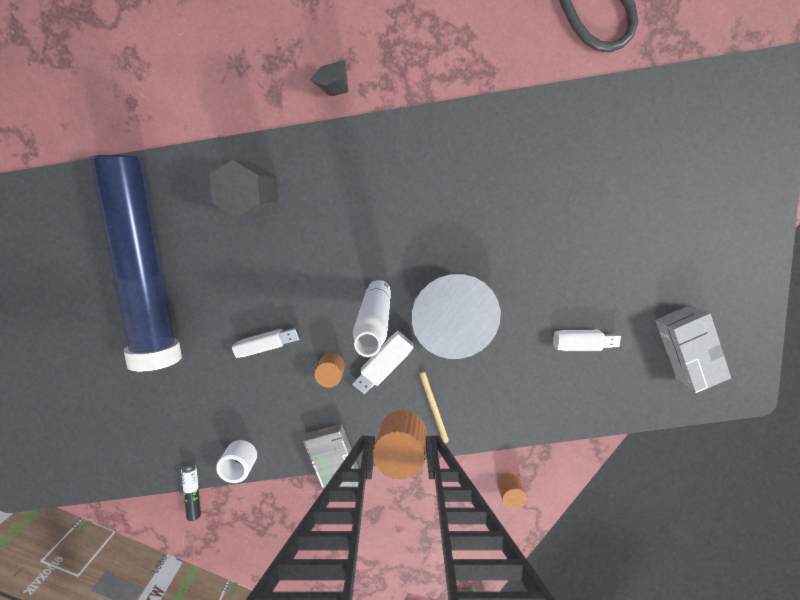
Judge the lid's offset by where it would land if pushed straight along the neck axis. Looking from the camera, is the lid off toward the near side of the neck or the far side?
Far side
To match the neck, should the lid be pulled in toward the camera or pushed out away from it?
Pulled in
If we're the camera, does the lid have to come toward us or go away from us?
toward us
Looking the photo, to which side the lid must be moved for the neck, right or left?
Left
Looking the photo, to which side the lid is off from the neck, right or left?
Right
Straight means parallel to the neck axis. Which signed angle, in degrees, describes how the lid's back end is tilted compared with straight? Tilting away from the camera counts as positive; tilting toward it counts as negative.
-4.1°
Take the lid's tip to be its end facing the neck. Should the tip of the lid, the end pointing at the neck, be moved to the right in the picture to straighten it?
No
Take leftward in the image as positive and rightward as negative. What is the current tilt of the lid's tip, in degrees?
-5.9°
